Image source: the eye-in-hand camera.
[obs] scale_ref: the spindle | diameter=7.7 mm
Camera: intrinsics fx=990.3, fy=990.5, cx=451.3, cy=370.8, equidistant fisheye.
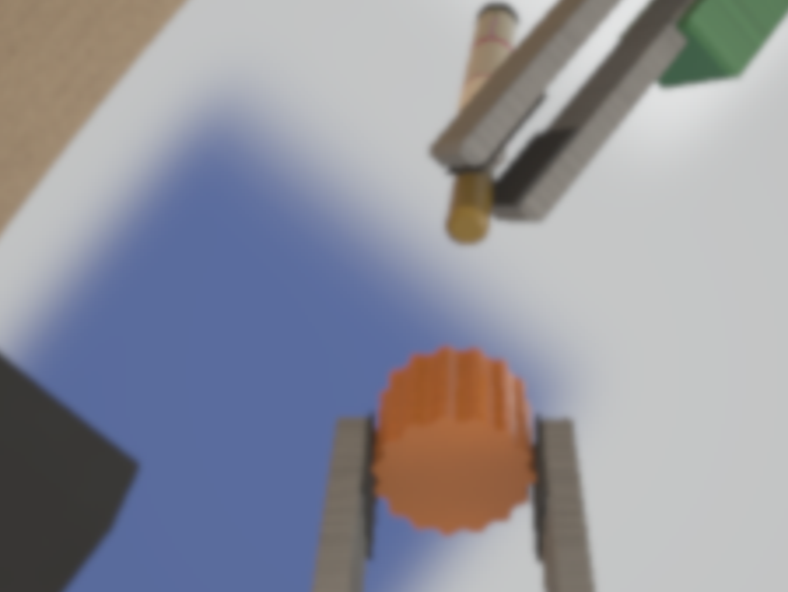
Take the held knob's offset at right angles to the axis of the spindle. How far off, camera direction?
34.5 mm too far from the camera.

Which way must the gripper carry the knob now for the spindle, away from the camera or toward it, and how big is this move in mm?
Toward the camera, 34.5 mm.

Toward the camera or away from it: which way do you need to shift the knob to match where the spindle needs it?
Toward

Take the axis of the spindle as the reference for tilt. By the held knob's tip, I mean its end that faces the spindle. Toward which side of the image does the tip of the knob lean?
Left

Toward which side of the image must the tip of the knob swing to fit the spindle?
Right

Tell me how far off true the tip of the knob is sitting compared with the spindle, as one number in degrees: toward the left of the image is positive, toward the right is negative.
4°
